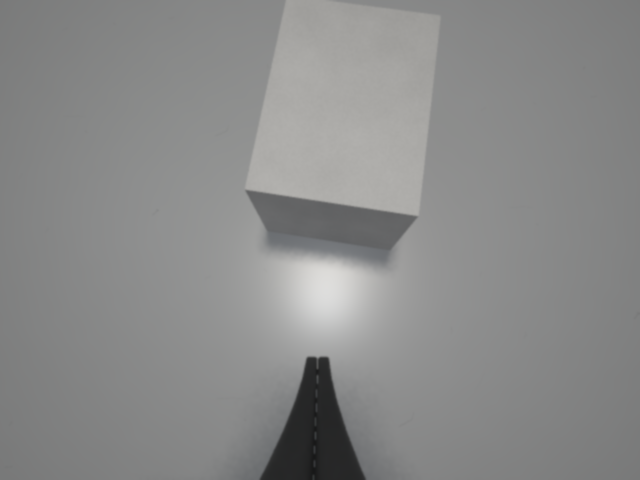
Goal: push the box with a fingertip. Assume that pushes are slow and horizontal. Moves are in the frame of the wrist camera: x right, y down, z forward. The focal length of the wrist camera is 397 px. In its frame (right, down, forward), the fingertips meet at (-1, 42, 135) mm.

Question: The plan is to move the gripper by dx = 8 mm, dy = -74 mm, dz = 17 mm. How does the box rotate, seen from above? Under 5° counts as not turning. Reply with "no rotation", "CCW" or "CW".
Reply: no rotation

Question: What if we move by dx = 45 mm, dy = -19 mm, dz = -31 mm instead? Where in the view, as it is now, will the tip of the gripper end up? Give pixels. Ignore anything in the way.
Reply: (489, 330)

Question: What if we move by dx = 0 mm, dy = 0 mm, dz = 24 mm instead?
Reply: (318, 346)

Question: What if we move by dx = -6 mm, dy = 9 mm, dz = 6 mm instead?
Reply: (301, 383)
